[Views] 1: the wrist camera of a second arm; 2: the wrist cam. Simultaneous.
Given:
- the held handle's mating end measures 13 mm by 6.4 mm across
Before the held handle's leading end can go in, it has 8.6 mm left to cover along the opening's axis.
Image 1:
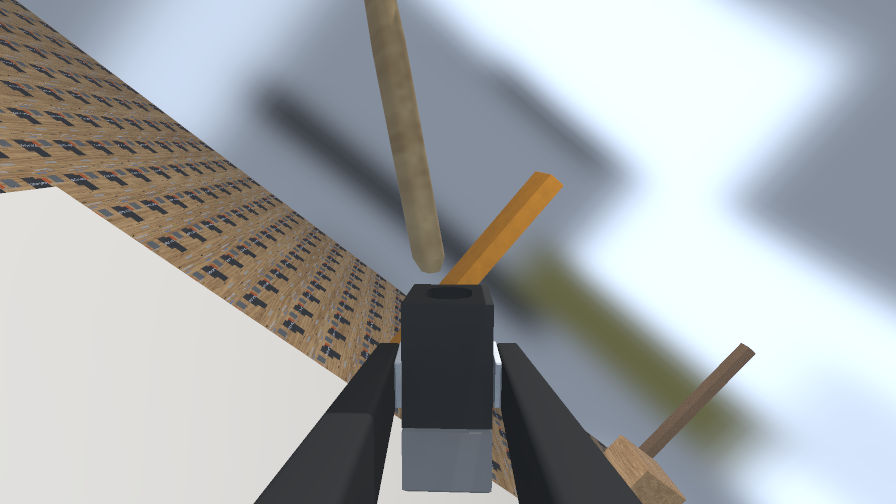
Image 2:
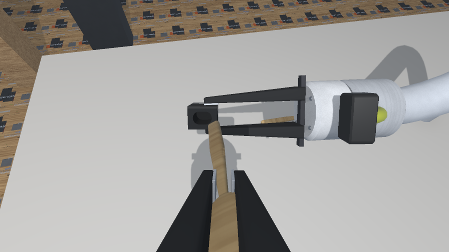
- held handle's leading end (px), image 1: (430, 270)
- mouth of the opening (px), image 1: (449, 292)
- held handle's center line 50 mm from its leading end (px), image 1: (396, 86)
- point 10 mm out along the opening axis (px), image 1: (449, 260)
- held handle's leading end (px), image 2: (213, 123)
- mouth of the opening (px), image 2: (202, 118)
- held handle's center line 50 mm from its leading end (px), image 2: (216, 143)
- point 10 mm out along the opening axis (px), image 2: (201, 119)
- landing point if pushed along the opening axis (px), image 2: (213, 122)
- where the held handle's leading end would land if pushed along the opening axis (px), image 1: (430, 300)
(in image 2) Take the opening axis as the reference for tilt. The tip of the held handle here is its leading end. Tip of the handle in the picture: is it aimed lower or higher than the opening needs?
higher
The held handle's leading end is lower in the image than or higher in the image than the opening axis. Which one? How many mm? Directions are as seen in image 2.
lower, 5 mm
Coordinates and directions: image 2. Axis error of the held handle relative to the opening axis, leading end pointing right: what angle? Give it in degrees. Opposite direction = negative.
-5.2
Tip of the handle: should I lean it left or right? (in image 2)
Right.
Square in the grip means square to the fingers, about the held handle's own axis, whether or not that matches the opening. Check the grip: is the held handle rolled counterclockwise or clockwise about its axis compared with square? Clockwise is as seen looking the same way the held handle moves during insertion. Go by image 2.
counterclockwise
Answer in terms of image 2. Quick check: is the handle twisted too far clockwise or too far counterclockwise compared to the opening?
counterclockwise
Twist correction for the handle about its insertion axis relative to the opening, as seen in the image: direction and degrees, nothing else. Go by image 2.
clockwise 28.8°
